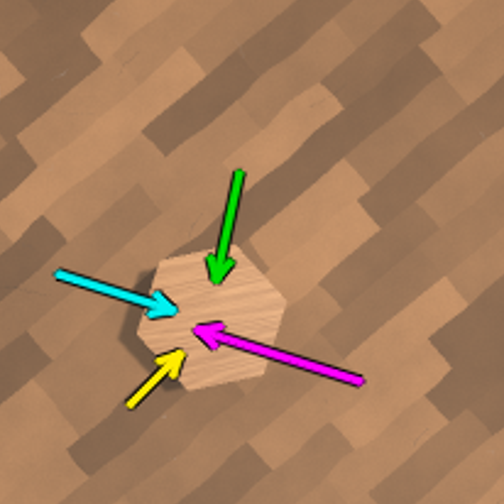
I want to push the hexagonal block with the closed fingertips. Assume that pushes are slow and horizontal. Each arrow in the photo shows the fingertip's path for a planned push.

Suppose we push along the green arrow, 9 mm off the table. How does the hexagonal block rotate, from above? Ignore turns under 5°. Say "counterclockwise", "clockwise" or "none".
none
